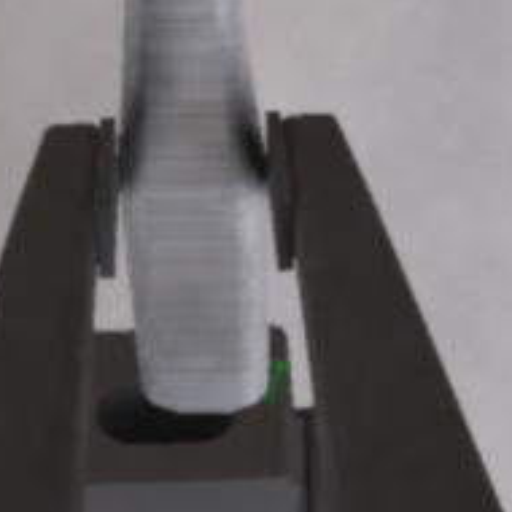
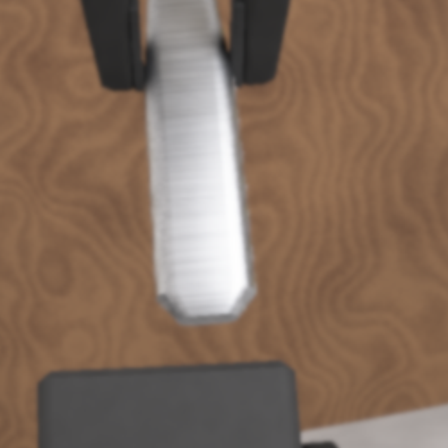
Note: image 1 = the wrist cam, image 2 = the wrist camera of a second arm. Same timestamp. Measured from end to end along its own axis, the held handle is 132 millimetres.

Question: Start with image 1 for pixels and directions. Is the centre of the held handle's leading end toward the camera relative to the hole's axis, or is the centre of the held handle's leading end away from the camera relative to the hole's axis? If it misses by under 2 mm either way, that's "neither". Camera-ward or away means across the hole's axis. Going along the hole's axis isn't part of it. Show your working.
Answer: Image 1: leading end at (205, 397), hole at (166, 411)
Image 2: leading end at (208, 319), hole at (177, 387)
Let g be the gap along the axis, d the offset away from image 1's camera, and s the offset to the right in image 1
s ≈ 5.2 mm
In image 1 it looks 1.5 mm out along the axis: 0.54 g + 0.84 d - 0.02 s = 1.5
In image 2 it looks 10.4 mm out along the axis: 0.96 g - 0.29 d - 0.01 s = 10.4
Solving: g = 9.6 mm, d = -4.3 mm
So: Toward

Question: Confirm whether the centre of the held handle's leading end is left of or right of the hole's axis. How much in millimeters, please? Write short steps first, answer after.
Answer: Leading end at (205, 397), hole at (166, 411)
Gap along the axis ≈ 9.6 mm
Pushed straight in, it lands at (206, 436)
Its miss has a component of 38.4 px right
Scale that way ≈ 7.41 px/mm
Offset = 38.4 / 7.41 = 5.2 mm
So: Right, 5.2 mm

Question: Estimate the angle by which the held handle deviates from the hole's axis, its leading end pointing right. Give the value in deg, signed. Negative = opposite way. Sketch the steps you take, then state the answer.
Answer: Leading end at (205, 397)
50 mm back along its center line: (191, 150)
If it were straight, that would be at (196, 137)
The difference has a component of 5.8 px left
At about 9.54 px/mm, that's 5.8 / 9.54 = 0.6 mm
Its rear end leans asin(0.6 / 50) = 1° that way, so its leading end points right
So: 1

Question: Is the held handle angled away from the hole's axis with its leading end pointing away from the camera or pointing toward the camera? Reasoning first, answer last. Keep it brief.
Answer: If it were straight, the held handle would be seen about 33° from end-on
It's seen about 31° from end-on
Its rear end leans 33 - 31 = 2° toward the camera, so its leading end points away from the camera
So: Away

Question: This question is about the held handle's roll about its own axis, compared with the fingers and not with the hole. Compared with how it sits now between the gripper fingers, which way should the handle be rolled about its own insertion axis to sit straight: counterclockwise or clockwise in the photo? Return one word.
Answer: counterclockwise

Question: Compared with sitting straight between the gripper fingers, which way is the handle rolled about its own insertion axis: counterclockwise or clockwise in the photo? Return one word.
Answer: clockwise

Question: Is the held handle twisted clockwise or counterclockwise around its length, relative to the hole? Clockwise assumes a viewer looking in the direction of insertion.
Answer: Clockwise

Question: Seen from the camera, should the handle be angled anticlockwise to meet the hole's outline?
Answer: Yes
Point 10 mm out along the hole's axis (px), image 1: (163, 371)
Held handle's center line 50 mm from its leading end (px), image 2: (186, 54)
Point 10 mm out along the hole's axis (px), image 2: (174, 328)
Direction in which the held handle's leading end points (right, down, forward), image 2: [0.05, 0.92, -0.38]
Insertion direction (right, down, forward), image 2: [0.03, 0.91, -0.41]
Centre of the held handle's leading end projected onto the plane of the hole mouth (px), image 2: (211, 377)

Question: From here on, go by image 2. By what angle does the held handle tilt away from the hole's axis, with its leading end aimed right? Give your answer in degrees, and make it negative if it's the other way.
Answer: 1

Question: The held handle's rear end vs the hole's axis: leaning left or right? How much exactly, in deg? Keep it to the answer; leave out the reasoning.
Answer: Left, 1°
